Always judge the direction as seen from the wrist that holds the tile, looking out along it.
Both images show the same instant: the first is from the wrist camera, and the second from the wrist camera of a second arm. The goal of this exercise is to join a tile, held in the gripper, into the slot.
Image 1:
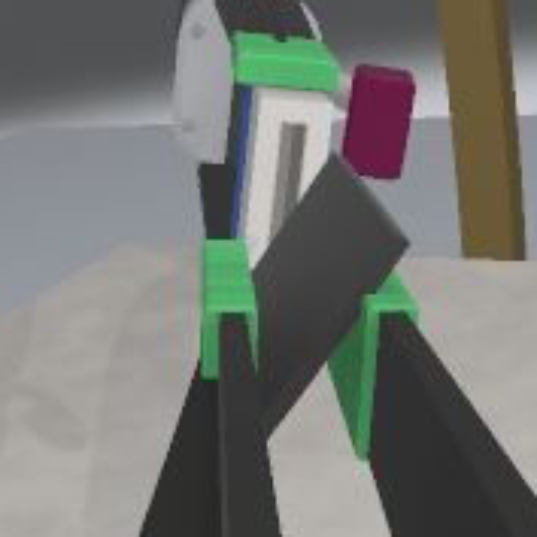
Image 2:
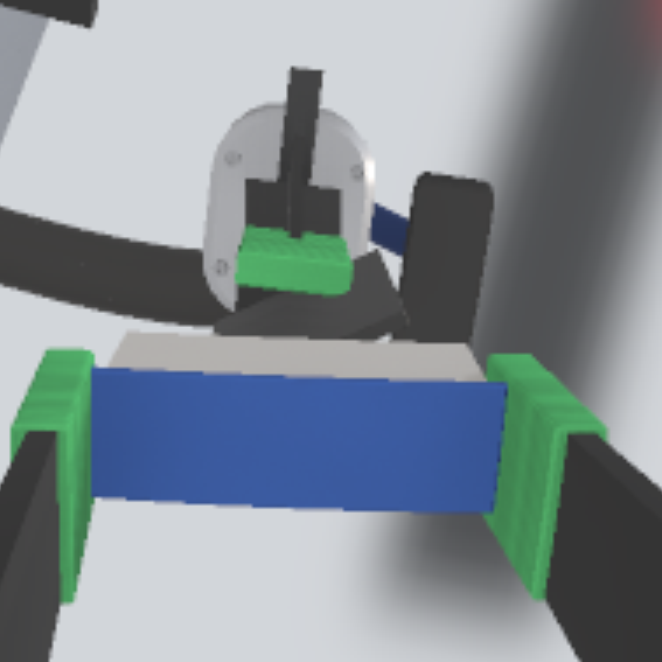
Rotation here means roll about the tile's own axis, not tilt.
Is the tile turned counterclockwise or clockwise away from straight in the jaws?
Clockwise
